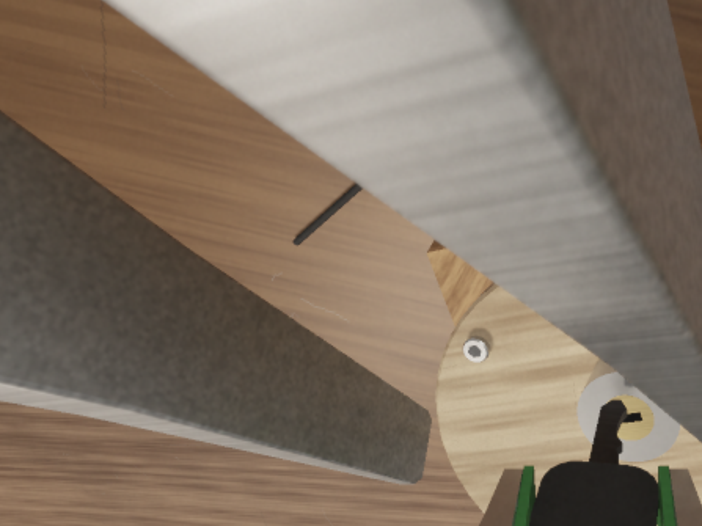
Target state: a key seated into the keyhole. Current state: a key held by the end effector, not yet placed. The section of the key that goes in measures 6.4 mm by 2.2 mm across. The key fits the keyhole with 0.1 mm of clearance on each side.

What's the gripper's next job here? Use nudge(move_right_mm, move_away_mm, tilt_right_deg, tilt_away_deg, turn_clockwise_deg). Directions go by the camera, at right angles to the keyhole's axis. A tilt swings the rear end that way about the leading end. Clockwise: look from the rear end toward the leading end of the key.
nudge(3.5, 4.8, -6, -4, -17)
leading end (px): [616, 403]
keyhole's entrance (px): [628, 418]
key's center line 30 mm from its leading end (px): [597, 501]
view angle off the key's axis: 38 degrees
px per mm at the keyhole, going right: 4.3
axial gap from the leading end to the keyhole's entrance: 3.0 mm
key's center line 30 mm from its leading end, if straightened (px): [584, 488]
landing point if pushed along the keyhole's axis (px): [619, 396]
